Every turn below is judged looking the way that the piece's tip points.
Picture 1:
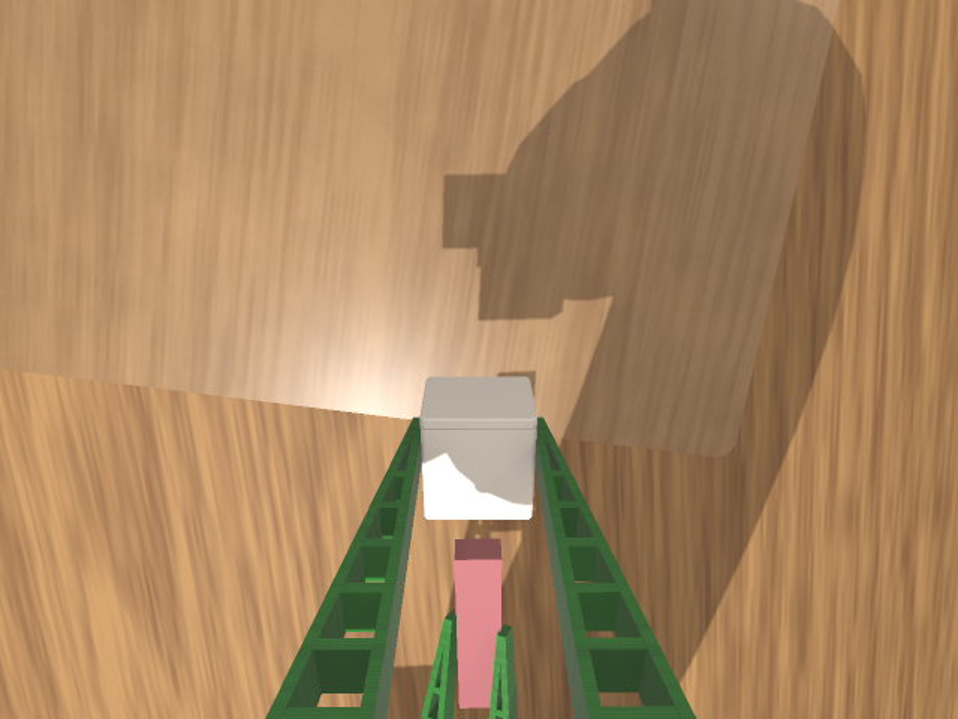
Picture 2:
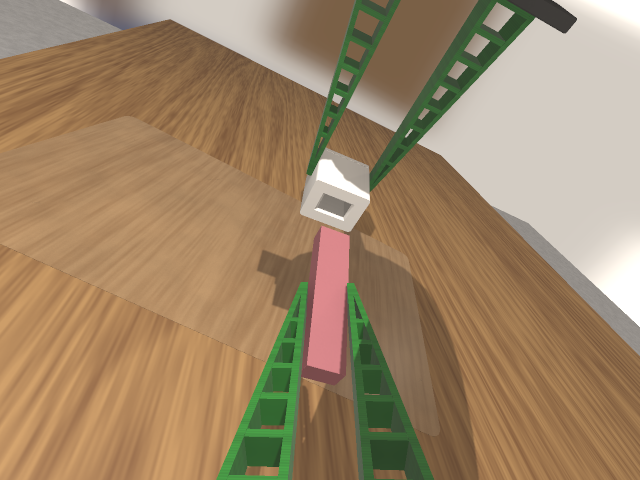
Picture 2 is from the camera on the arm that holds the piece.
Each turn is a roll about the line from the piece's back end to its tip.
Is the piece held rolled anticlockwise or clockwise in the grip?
Clockwise
